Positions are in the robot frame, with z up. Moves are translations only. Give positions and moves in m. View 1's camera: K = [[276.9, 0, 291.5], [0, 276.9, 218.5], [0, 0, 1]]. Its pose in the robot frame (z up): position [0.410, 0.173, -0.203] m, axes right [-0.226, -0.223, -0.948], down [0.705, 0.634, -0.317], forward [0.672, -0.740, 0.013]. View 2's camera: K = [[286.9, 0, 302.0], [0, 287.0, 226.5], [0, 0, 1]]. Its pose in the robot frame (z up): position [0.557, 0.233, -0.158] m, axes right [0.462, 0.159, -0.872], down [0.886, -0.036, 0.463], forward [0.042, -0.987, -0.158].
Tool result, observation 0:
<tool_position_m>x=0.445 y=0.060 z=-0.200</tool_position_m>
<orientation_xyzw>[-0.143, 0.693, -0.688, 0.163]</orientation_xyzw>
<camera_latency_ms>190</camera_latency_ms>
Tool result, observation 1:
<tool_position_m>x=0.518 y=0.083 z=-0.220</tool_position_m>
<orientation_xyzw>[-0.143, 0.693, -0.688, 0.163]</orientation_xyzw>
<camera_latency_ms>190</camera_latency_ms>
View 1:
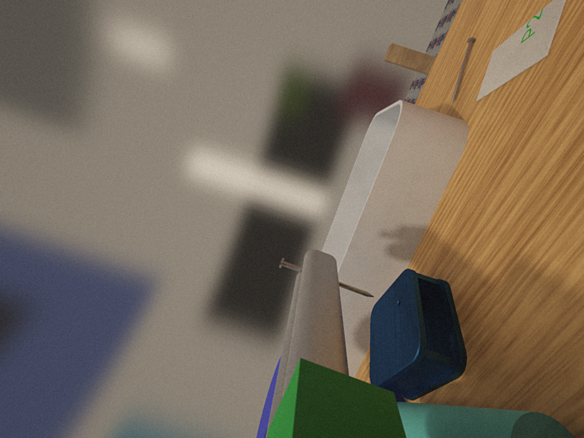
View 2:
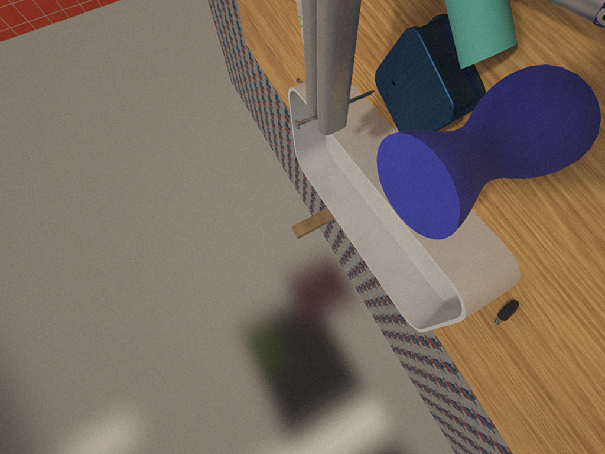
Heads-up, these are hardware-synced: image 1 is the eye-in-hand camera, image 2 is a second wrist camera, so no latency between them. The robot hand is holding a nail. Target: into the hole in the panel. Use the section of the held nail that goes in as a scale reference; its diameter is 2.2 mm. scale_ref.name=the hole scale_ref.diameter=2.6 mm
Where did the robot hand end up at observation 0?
x=0.445 y=0.060 z=-0.200

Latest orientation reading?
[-0.143, 0.693, -0.688, 0.163]

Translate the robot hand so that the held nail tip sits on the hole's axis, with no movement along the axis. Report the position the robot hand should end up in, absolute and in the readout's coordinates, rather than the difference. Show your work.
Now at x=0.518 y=0.083 z=-0.220
Move by x=0.001 y=-0.002 z=0.000
x: 0.518 + 0.001 = 0.519
y: 0.083 - 0.002 = 0.081
z: -0.220 + 0.000 = -0.220
Answer: x=0.519 y=0.081 z=-0.220
